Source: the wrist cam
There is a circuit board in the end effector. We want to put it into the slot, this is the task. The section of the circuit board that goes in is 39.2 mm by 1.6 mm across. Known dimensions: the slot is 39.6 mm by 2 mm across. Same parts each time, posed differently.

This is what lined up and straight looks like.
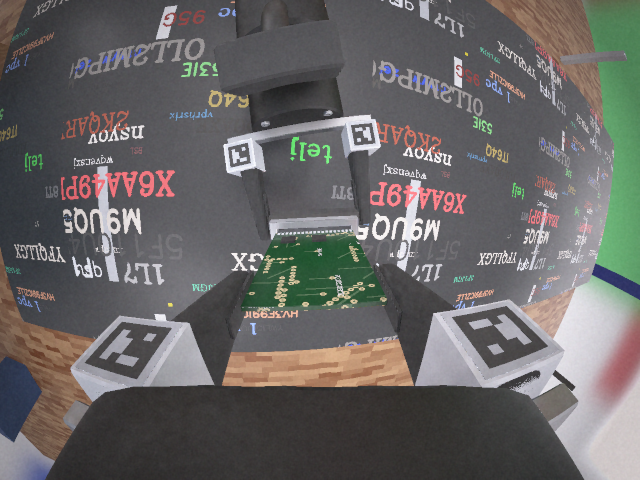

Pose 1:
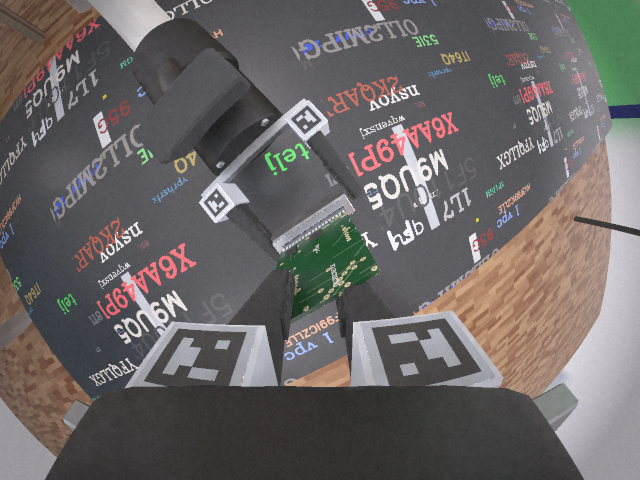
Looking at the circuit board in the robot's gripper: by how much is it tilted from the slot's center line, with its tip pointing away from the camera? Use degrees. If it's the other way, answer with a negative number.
-0.1

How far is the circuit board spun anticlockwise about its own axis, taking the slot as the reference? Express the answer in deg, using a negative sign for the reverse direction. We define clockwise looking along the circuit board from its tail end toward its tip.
0.0

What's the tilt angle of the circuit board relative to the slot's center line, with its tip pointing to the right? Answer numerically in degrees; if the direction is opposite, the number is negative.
-0.2

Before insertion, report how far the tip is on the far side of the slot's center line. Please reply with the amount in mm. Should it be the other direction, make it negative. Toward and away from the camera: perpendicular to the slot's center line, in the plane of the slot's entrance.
0.2

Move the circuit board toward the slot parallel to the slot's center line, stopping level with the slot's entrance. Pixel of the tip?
(313, 228)

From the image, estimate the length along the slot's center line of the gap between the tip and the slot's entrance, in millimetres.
5.4 mm

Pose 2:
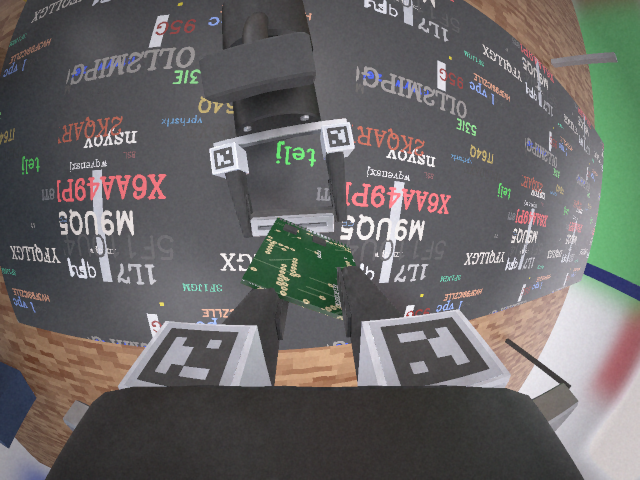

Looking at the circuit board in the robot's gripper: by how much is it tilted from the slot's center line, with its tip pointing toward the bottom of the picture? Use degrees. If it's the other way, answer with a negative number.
-1.2

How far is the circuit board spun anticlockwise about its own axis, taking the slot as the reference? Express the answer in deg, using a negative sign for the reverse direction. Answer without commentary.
-25.9

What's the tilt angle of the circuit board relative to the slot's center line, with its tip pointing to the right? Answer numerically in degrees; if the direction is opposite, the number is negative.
1.5

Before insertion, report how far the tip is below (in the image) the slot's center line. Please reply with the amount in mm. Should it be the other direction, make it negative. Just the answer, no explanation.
-0.3

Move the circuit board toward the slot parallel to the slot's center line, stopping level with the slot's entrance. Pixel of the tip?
(312, 225)

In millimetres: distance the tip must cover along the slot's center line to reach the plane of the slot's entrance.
Unclear when looking along the axis: probably 8 to 24 mm. A side view would help.

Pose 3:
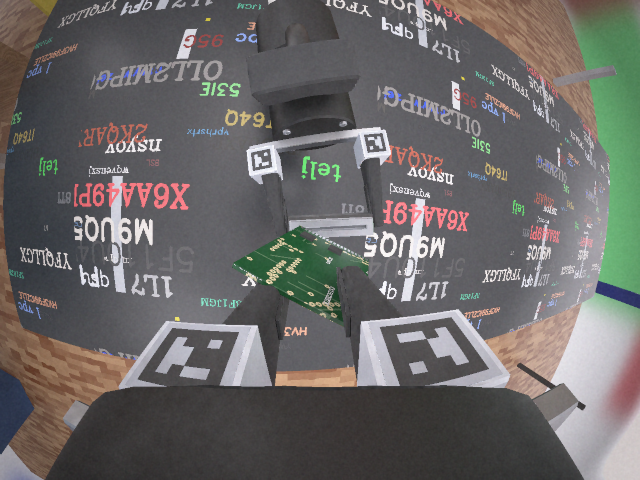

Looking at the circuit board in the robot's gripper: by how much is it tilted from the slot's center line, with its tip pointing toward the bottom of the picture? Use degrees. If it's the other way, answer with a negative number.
-1.4

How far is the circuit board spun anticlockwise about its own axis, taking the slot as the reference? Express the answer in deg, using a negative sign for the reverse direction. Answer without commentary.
-27.4

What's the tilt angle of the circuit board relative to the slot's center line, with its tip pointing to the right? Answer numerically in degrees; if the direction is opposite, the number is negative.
12.2

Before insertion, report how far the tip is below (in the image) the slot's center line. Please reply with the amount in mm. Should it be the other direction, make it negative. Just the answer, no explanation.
5.8

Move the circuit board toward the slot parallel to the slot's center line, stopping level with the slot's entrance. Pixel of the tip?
(332, 238)

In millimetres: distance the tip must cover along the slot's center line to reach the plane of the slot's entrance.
Unclear when looking along the axis: probably 6 to 22 mm. A side view would help.

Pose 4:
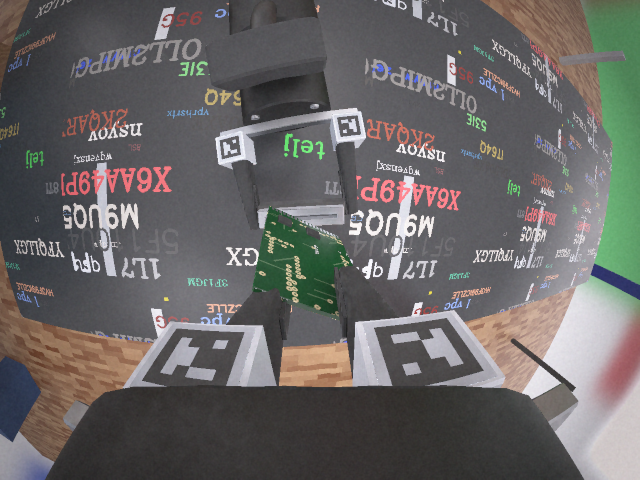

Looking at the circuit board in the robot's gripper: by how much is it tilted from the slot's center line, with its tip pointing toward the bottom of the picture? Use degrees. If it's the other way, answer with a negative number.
-6.6

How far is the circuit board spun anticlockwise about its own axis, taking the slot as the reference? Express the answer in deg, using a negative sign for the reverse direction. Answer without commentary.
-30.1

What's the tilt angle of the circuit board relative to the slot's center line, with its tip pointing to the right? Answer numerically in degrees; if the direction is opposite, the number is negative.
-6.0

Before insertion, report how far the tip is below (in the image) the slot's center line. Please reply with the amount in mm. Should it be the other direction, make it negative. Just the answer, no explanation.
0.0

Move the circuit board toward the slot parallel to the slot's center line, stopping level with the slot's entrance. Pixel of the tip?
(305, 217)

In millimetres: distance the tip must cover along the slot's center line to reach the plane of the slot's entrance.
Unclear when looking along the axis: probably 5 to 19 mm. A side view would help.

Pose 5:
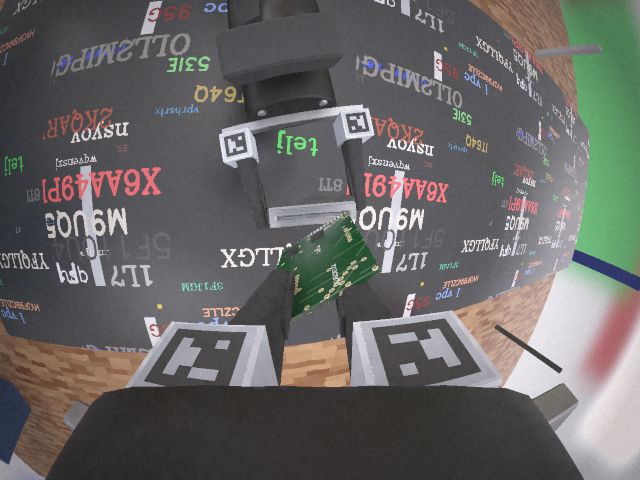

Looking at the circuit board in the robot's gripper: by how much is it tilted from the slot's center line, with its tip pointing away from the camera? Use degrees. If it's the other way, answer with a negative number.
2.1

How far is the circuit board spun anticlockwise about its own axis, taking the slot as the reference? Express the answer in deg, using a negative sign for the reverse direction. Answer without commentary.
29.8

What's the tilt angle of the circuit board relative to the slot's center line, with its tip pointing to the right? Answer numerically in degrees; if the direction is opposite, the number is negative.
5.1

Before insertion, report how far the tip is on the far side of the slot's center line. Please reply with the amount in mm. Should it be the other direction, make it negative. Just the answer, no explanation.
6.2

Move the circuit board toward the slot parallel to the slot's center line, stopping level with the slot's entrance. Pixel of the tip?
(312, 227)

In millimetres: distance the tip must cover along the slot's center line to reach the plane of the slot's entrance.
Unclear when looking along the axis: probably 2 to 17 mm. A side view would help.

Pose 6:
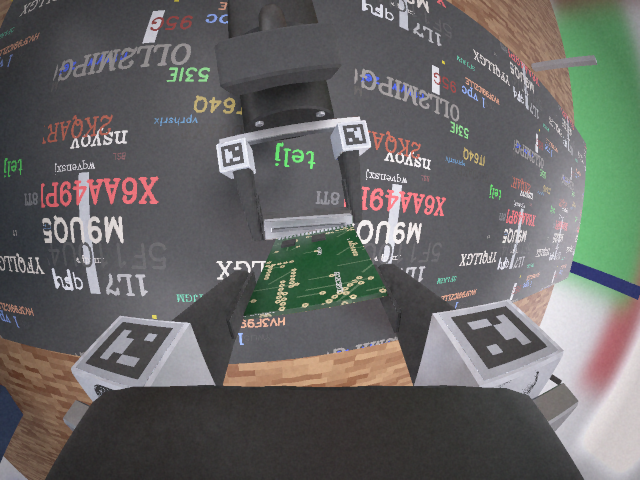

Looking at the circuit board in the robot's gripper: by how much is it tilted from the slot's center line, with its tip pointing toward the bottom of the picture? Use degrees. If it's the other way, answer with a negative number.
-2.9

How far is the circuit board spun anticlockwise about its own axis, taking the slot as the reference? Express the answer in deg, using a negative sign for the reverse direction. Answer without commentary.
8.4

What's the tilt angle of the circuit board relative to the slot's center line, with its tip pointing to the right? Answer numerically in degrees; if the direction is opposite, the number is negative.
5.9

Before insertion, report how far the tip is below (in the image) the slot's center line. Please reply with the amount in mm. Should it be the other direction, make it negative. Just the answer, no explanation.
1.2

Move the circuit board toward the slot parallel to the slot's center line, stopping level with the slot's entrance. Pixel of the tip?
(312, 229)

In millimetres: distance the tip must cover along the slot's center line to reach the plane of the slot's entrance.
Unclear when looking along the axis: probably 0 to 14 mm. A side view would help.

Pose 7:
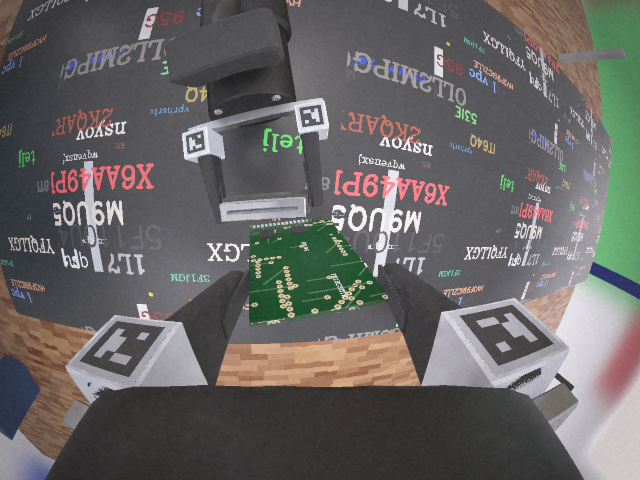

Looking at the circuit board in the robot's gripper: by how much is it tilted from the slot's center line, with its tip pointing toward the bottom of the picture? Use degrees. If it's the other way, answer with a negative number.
-6.9

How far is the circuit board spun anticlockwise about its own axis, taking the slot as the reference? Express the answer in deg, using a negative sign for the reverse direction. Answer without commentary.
0.0

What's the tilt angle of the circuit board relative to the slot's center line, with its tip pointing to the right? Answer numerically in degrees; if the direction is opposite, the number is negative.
-12.4

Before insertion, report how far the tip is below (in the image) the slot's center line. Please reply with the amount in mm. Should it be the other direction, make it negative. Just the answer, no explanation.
4.3

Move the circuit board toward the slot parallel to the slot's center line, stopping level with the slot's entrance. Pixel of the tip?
(291, 217)

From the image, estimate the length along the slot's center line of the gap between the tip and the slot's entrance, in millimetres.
9.7 mm
